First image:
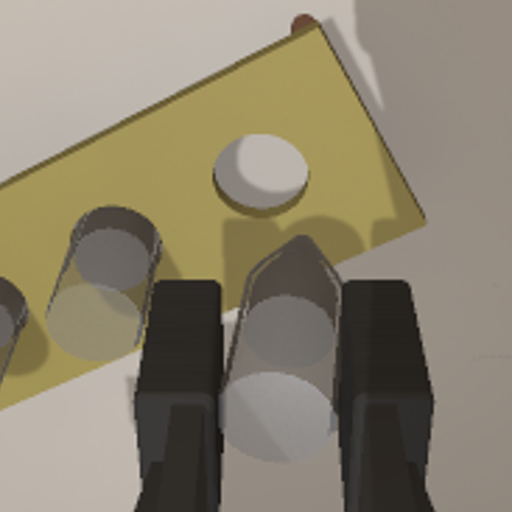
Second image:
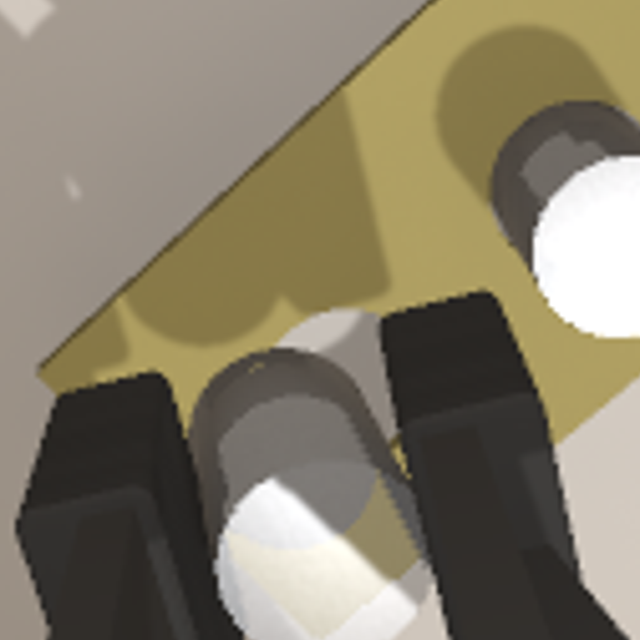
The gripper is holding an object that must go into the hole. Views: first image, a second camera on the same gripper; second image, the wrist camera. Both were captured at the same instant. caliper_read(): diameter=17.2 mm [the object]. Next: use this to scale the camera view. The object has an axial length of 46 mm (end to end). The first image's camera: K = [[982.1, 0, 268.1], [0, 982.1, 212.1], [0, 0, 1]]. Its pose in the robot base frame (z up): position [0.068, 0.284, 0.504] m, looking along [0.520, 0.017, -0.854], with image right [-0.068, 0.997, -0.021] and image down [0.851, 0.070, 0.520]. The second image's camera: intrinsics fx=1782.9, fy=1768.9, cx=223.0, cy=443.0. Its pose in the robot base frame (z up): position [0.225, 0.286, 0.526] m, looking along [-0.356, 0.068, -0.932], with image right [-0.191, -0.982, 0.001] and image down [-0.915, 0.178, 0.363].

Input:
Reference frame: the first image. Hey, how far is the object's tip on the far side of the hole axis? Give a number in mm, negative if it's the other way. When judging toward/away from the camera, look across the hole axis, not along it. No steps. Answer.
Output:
7.0

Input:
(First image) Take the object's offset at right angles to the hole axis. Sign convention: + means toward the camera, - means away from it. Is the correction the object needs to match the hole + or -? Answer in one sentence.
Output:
The correction is +.

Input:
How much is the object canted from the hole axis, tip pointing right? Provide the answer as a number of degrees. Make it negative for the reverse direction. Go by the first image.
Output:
5

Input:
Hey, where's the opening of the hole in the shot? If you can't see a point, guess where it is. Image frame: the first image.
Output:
[260, 177]

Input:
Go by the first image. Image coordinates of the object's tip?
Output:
[302, 244]

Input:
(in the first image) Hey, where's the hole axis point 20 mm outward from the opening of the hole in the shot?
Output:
[257, 234]

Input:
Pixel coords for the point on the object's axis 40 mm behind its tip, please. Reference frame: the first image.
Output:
[279, 392]

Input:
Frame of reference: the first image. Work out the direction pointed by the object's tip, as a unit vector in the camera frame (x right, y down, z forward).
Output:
[0.12, -0.52, 0.85]

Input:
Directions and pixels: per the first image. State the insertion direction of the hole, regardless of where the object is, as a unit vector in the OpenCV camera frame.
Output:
[0.02, -0.52, 0.85]

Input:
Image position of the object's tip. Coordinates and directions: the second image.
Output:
[261, 384]

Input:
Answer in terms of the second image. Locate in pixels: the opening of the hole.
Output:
[345, 388]

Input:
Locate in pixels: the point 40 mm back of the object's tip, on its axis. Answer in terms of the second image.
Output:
[316, 535]

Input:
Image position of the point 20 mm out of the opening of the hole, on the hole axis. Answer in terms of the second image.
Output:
[359, 455]

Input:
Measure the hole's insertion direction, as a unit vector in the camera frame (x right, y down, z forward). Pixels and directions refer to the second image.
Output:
[0.00, -0.36, 0.93]

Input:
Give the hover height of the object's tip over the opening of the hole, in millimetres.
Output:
12.3 mm

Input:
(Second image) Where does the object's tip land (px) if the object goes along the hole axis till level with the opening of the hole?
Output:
[259, 347]

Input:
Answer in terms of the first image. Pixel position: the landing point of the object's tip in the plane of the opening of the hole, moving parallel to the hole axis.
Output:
[302, 209]
